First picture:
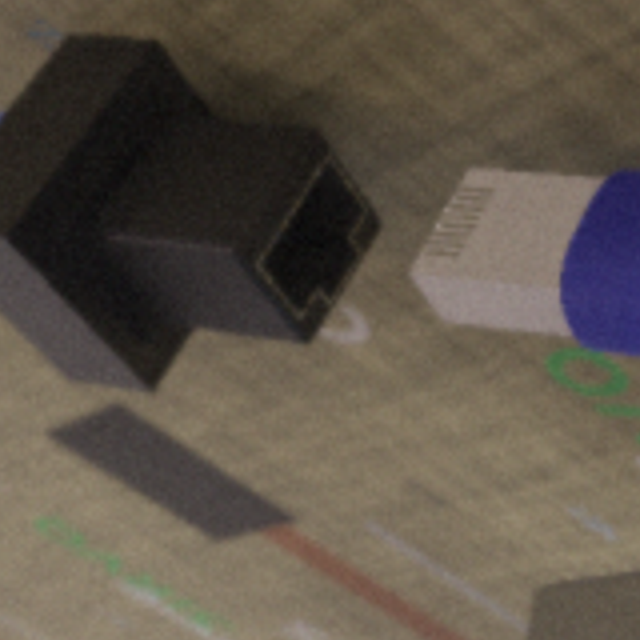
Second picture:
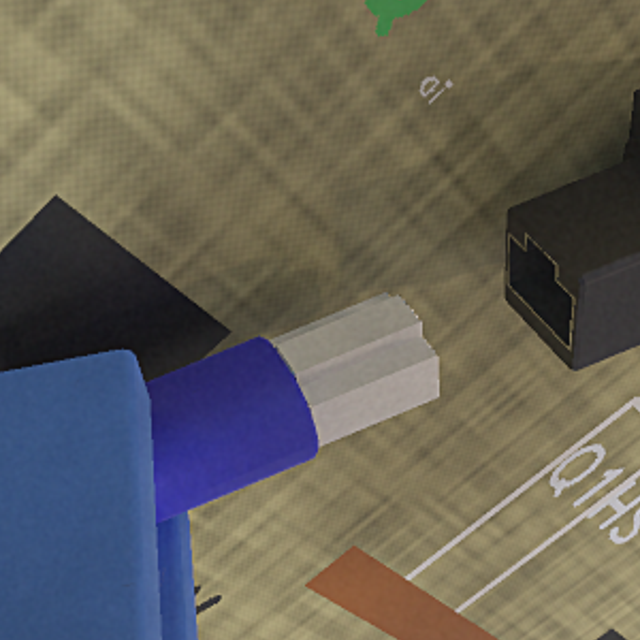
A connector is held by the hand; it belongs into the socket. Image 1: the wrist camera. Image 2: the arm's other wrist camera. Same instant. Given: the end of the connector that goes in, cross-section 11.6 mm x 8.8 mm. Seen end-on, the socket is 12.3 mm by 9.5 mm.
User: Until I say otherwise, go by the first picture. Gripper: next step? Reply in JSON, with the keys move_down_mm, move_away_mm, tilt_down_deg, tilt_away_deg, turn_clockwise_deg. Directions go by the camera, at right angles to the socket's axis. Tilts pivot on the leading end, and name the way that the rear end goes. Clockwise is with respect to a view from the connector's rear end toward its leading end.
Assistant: {"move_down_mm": 0.7, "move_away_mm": 0.3, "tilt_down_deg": 1, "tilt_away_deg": 0, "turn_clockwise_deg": 0}
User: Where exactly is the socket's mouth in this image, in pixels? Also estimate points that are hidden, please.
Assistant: [314, 236]
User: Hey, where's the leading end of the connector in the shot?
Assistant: [454, 244]
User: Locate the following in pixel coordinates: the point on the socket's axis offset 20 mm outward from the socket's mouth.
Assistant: [504, 258]
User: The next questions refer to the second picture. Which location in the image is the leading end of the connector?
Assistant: [413, 343]
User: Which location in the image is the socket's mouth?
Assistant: [539, 290]
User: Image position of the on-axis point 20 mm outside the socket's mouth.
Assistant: [374, 358]
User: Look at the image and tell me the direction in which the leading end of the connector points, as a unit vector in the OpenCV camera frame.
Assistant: [0.92, -0.38, 0.03]
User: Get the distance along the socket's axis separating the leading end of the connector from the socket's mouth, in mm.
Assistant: 15
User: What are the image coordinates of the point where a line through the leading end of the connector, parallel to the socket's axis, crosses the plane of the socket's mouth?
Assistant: [537, 293]
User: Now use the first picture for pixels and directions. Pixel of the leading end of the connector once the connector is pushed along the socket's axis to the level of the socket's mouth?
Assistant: [312, 228]
